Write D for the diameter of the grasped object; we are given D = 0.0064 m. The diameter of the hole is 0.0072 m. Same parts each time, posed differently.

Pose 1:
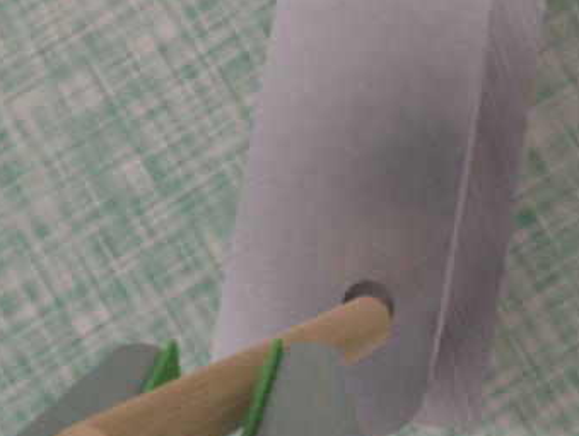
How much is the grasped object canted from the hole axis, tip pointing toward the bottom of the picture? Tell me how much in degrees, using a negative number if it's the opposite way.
1

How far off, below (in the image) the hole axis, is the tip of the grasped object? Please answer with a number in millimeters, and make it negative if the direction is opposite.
-0.4
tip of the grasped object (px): [366, 322]

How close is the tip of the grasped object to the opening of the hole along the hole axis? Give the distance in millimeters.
Hard to tell from nearly end-on: about 3 to 19 mm. A side view would settle it.

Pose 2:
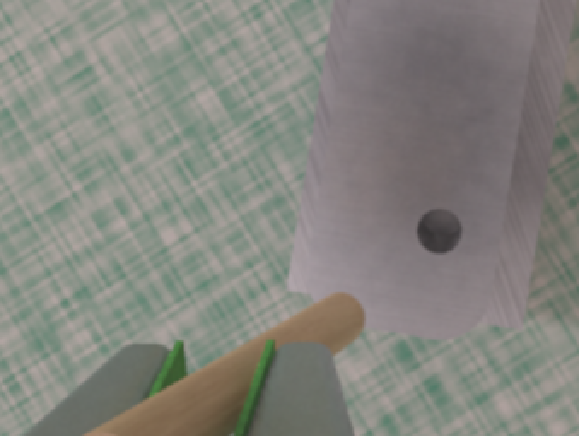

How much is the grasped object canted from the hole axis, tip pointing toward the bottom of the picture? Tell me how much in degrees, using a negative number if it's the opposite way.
6

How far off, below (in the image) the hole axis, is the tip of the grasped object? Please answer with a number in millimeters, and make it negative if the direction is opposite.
2.8
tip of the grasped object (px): [340, 318]

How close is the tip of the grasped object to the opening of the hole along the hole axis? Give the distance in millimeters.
Hard to tell from nearly end-on: about 25 to 43 mm. A side view would settle it.

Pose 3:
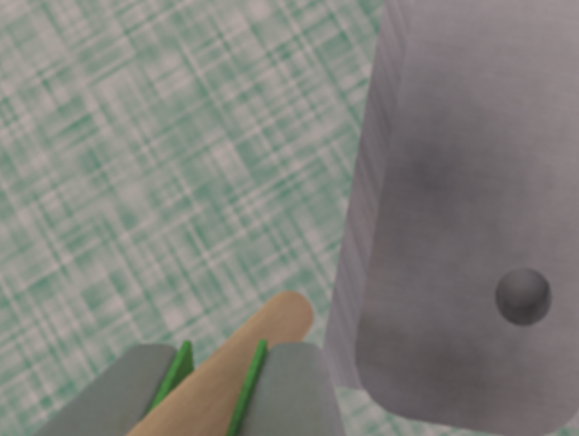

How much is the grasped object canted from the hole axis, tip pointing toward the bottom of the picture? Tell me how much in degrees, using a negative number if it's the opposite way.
0

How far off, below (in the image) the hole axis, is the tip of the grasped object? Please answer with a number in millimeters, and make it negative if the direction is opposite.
2.3
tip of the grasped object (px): [288, 316]

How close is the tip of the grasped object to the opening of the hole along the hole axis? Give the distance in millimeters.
Hard to tell from nearly end-on: about 0 to 8 mm. A side view would settle it.

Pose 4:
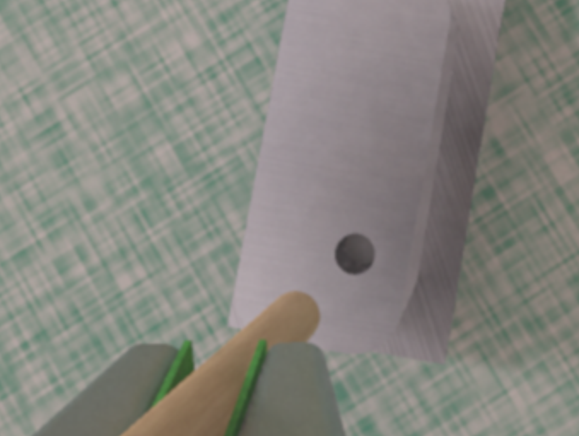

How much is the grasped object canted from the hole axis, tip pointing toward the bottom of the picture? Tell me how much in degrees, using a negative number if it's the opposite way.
0

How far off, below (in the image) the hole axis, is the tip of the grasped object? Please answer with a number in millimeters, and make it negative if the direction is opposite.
0.0
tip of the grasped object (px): [294, 316]

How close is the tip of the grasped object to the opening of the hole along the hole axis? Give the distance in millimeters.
Hard to tell from nearly end-on: about 43 to 62 mm. A side view would settle it.

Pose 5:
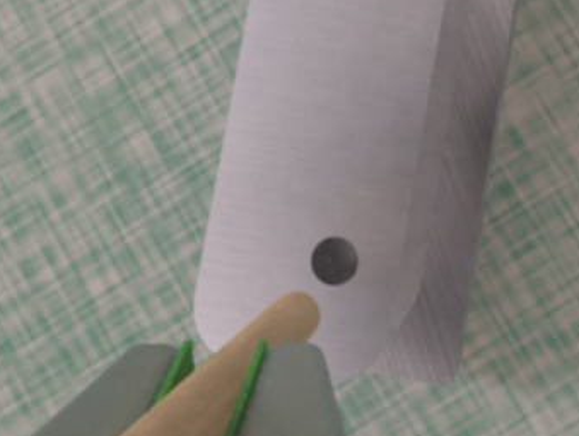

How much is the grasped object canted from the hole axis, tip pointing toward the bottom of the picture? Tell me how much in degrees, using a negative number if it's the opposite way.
0

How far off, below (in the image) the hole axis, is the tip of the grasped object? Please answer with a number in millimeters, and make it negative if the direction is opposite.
3.2
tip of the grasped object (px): [294, 316]

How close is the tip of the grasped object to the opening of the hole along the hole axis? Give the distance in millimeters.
Hard to tell from nearly end-on: about 15 to 32 mm. A side view would settle it.

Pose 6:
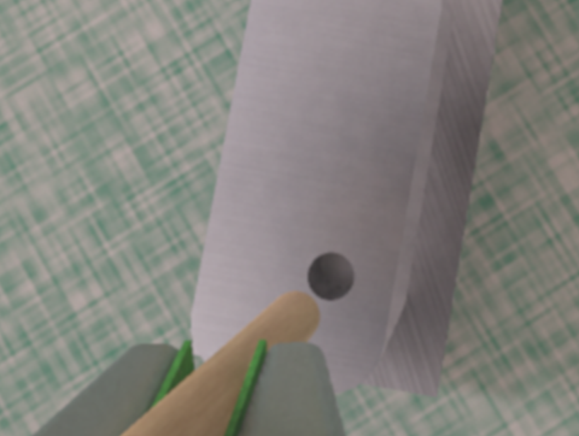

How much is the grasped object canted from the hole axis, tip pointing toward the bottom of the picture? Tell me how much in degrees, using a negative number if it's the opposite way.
0

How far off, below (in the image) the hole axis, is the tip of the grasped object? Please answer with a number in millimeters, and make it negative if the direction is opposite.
0.4
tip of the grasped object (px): [294, 316]

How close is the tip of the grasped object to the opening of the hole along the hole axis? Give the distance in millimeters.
Hard to tell from nearly end-on: about 18 to 36 mm. A side view would settle it.

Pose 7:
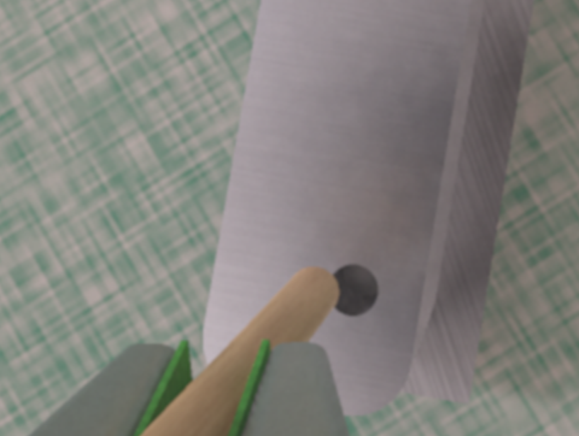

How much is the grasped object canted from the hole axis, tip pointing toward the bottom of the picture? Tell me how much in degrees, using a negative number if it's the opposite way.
-3

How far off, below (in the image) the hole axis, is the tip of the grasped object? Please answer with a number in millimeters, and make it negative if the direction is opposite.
-3.3
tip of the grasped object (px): [313, 291]
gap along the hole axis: 15.3 mm
